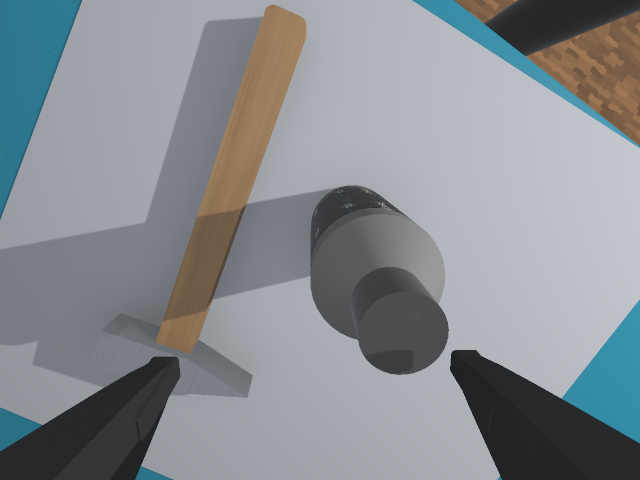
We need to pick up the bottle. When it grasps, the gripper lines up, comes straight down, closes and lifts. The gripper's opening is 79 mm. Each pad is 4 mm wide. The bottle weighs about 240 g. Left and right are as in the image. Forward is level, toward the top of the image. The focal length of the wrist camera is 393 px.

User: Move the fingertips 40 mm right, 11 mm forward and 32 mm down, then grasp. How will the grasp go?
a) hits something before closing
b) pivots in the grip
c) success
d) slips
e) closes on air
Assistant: c
